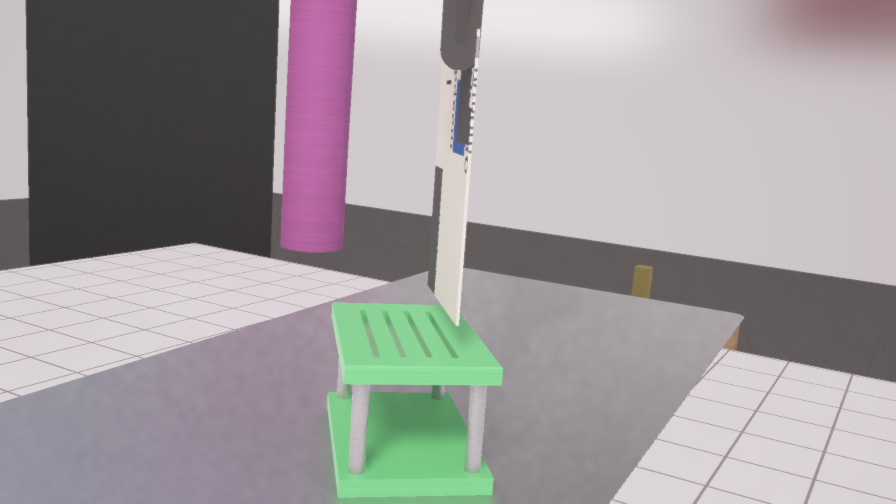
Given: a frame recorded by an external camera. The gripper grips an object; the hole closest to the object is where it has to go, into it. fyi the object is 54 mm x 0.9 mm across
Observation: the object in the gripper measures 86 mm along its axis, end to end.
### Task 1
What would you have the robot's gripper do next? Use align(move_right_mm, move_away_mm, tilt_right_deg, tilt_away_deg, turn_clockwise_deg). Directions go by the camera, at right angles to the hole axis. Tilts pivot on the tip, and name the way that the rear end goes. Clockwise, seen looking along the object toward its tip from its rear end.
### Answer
align(0.2, 0.0, 0, 0, 0)

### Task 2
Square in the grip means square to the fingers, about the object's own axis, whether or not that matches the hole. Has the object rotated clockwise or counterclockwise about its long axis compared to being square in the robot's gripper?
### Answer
counterclockwise
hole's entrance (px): [440, 332]
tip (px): [441, 303]
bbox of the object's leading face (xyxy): [428, 286, 457, 324]
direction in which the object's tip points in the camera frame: [-0.07, 0.98, 0.18]
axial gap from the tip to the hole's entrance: 9.7 mm
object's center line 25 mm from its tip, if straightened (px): [447, 228]
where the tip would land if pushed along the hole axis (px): [439, 332]
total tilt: 0.2 degrees
